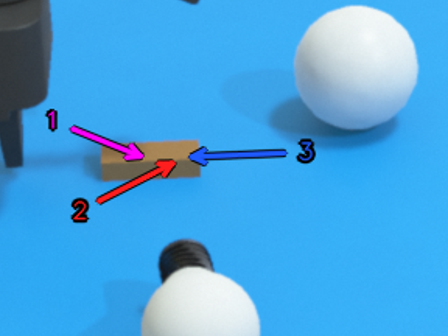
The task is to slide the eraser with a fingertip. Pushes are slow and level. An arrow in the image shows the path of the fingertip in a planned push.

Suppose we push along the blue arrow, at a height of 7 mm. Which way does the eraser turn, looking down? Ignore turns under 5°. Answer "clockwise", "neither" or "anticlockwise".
neither
